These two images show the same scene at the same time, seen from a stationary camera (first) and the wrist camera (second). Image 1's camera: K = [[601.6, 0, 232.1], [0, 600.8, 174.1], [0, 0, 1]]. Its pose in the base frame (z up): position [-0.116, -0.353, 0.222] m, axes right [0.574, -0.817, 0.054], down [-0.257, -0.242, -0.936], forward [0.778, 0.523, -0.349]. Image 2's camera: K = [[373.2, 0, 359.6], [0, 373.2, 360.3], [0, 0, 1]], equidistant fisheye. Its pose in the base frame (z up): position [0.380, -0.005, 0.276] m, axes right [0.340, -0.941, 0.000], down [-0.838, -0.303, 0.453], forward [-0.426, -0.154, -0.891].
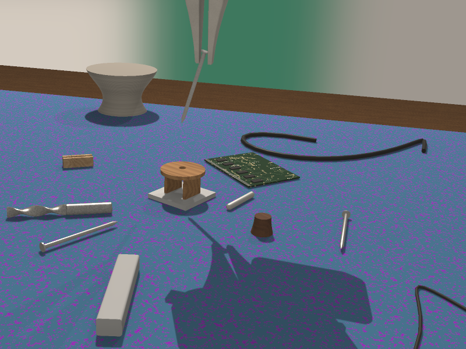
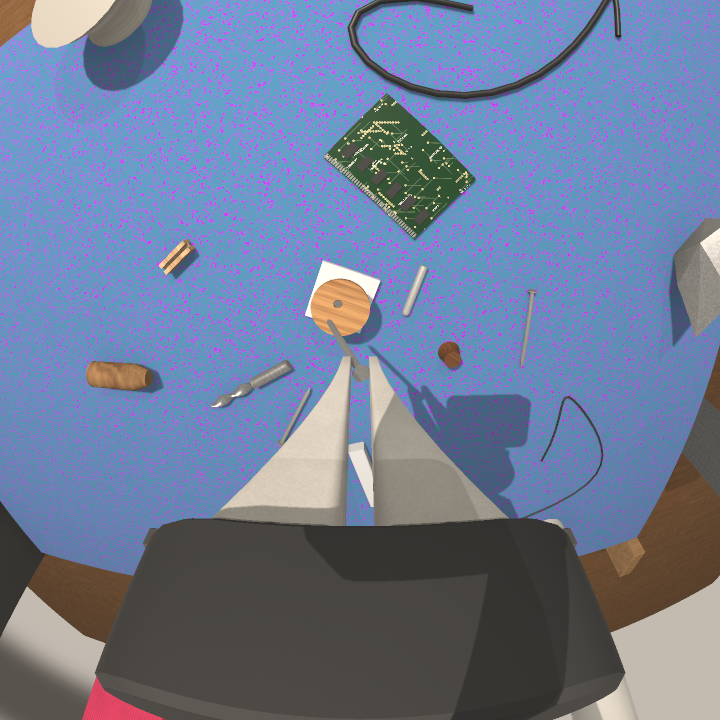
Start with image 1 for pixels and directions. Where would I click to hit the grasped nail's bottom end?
(181, 123)
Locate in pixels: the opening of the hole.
(182, 167)
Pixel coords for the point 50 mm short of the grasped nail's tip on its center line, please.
(197, 72)
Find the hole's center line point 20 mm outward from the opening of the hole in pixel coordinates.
(182, 147)
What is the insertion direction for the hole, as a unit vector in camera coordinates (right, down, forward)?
[-0.05, 0.94, 0.35]
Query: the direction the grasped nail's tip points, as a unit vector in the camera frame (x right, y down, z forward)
[-0.32, 0.86, 0.38]
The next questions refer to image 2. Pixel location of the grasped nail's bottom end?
(327, 319)
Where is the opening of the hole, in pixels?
(337, 304)
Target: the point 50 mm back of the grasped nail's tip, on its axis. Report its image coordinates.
(349, 354)
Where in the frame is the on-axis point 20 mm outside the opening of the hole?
(336, 314)
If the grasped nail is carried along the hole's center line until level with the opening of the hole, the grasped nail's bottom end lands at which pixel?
(332, 298)
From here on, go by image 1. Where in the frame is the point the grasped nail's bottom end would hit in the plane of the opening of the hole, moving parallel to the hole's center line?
(180, 165)
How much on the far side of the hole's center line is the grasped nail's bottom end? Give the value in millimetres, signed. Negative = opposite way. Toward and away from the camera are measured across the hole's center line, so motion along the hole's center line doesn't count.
5.6
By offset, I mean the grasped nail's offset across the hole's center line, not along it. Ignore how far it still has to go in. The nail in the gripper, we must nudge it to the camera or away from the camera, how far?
To the camera, 5.6 mm.
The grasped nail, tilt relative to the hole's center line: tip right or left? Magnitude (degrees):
left, 15.5°
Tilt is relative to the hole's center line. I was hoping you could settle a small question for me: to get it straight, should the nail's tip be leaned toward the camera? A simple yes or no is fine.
Yes
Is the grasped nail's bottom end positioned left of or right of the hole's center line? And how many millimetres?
left, 1.8 mm
